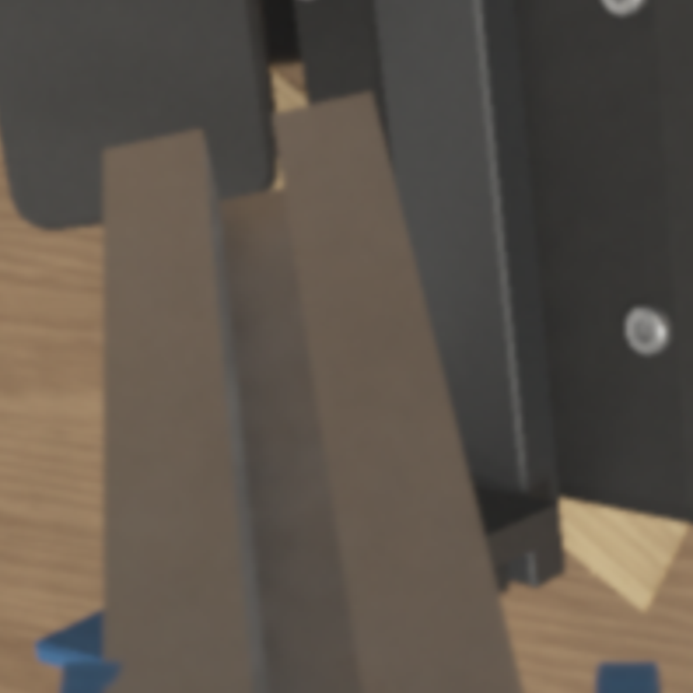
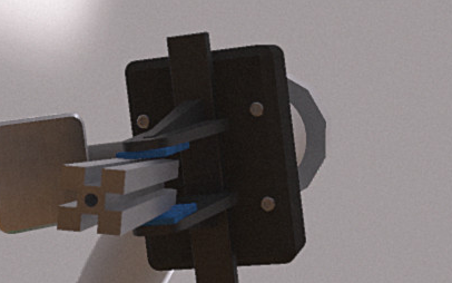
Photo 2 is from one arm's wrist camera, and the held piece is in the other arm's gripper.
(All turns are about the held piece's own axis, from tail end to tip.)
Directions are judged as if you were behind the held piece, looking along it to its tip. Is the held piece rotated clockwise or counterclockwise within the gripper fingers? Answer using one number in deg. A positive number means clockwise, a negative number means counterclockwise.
-11.0

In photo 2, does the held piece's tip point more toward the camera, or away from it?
Toward
